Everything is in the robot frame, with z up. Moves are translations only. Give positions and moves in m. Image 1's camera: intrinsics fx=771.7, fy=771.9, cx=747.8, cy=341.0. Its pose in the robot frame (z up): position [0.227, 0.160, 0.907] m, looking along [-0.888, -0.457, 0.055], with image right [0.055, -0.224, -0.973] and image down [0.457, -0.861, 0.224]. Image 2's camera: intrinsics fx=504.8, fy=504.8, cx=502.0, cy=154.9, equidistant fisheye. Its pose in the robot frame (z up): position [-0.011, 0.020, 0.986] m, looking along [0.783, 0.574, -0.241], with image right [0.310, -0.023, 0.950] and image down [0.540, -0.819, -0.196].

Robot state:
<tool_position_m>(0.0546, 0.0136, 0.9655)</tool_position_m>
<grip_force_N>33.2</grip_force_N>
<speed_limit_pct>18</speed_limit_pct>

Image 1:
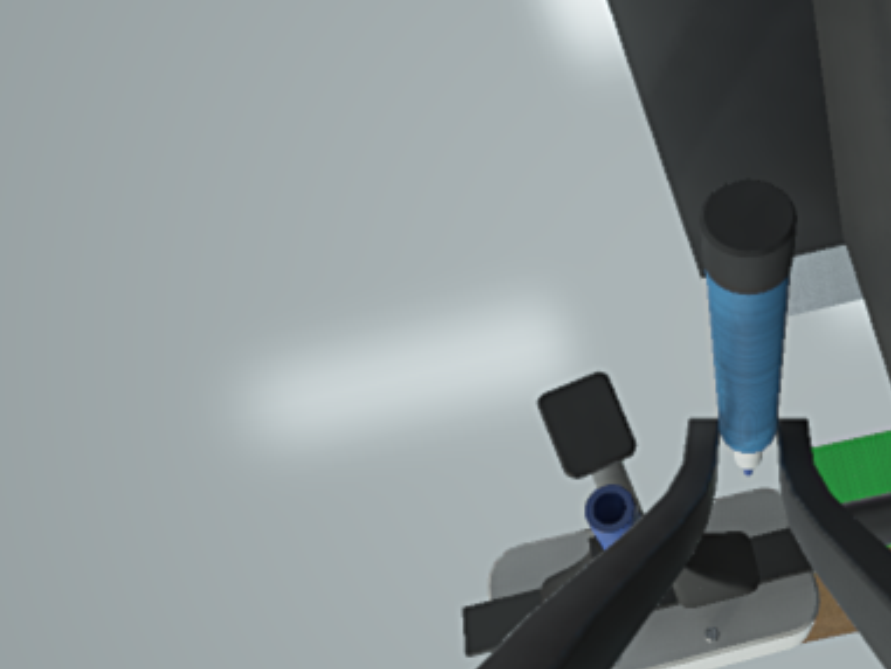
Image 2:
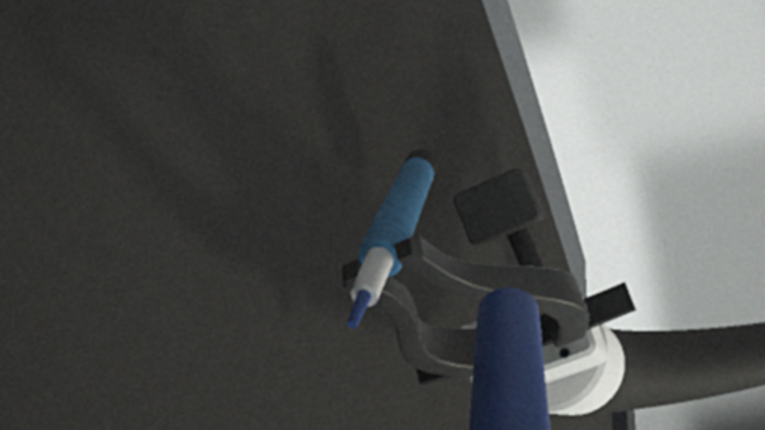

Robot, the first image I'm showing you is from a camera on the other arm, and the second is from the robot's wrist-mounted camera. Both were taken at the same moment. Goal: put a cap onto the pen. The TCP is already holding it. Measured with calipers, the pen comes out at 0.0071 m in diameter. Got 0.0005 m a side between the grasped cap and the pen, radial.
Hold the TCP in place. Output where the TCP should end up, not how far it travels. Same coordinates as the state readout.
(0.0546, 0.0136, 0.9655)
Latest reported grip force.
33.2 N
